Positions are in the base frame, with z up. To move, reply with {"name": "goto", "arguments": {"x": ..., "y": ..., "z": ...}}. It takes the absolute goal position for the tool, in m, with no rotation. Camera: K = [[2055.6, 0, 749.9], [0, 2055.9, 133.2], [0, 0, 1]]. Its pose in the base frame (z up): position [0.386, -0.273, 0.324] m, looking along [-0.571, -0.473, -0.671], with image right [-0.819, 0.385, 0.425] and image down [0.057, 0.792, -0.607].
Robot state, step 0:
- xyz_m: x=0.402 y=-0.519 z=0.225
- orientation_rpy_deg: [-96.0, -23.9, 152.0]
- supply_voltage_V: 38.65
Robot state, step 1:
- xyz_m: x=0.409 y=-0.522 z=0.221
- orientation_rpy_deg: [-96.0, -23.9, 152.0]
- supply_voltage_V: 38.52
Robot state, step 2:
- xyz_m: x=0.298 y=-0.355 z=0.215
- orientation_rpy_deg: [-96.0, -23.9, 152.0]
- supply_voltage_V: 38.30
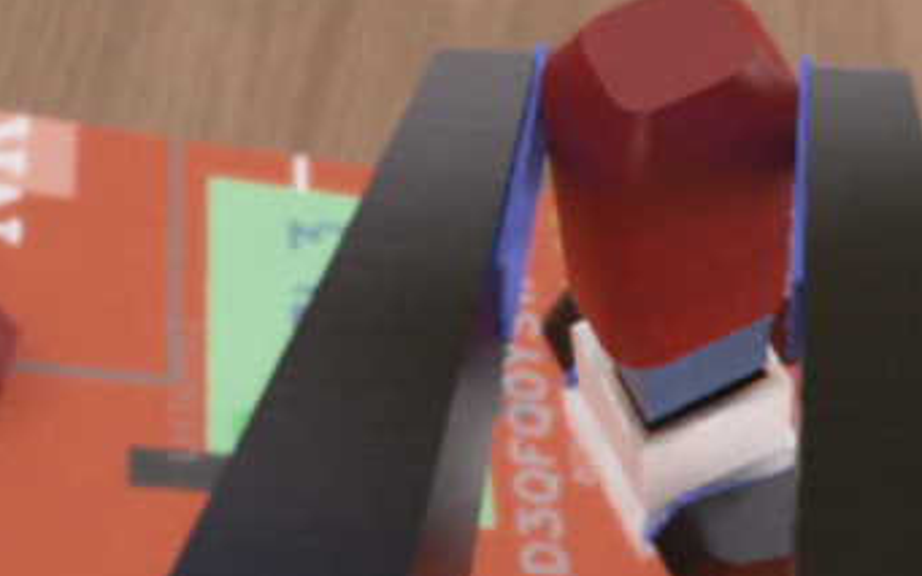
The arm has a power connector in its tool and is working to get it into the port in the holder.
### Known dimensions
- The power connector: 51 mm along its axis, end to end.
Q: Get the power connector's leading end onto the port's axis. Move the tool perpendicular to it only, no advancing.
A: {"name": "goto", "arguments": {"x": 0.298, "y": -0.355, "z": 0.215}}

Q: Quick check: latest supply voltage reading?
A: 38.30 V

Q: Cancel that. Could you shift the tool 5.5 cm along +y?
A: {"name": "goto", "arguments": {"x": 0.298, "y": -0.300, "z": 0.215}}
